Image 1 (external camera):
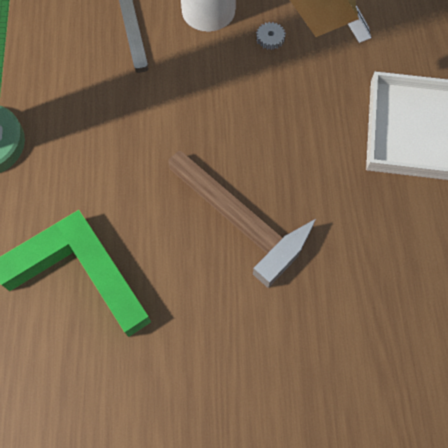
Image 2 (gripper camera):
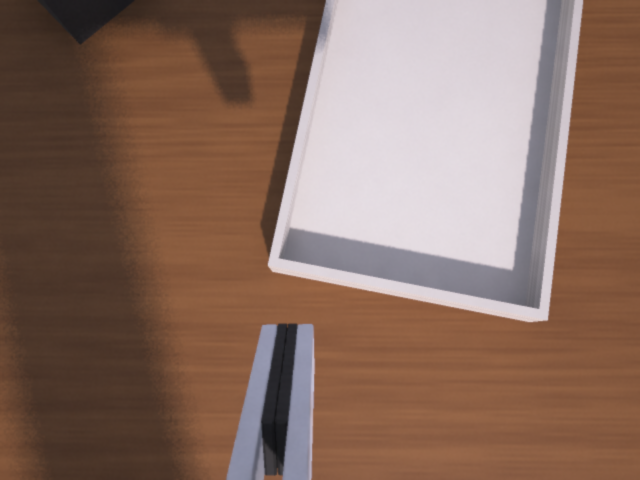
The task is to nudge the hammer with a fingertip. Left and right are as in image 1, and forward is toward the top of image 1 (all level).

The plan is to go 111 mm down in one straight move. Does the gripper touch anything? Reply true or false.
true
